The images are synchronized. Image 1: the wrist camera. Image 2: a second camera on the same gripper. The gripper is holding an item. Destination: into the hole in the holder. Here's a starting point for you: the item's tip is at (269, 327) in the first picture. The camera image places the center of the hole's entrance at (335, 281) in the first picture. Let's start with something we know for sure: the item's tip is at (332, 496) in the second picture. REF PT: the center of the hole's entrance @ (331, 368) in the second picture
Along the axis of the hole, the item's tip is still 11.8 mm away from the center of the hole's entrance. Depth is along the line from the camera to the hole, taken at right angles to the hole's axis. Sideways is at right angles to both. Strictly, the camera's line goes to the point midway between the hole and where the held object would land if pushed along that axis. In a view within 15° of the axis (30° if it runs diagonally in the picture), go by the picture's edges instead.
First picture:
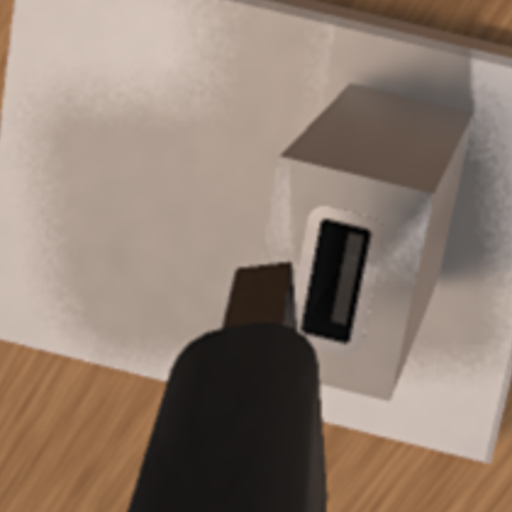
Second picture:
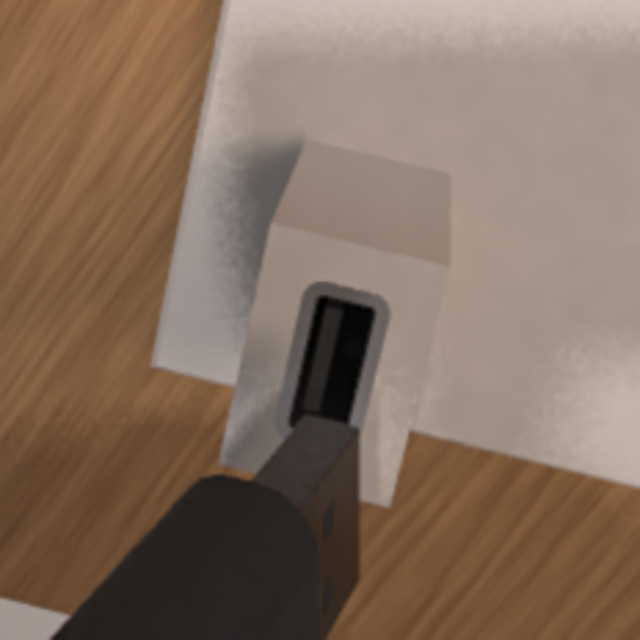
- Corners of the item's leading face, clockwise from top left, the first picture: (234, 266), (292, 259), (301, 386), (245, 394)
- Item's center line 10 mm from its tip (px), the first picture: (255, 415)
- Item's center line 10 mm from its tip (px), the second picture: (267, 592)
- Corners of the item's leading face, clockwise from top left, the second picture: (304, 412), (361, 425), (360, 581), (304, 564)
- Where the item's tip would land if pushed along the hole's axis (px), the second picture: (348, 400)
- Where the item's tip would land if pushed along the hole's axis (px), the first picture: (319, 253)
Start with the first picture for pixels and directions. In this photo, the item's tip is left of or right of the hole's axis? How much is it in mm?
2.8 mm left
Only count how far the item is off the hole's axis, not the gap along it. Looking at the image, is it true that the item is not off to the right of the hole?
Yes
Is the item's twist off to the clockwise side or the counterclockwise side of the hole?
counterclockwise
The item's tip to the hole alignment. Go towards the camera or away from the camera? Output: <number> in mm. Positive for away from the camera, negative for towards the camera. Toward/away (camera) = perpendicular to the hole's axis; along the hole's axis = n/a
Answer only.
1.7
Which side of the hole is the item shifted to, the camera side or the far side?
The camera side, 1.7 mm.
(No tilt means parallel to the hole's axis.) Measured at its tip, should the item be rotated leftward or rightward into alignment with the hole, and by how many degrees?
Rightward, 16°
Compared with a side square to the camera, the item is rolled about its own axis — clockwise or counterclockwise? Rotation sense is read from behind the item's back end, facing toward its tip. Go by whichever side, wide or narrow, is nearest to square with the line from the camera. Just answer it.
Counterclockwise
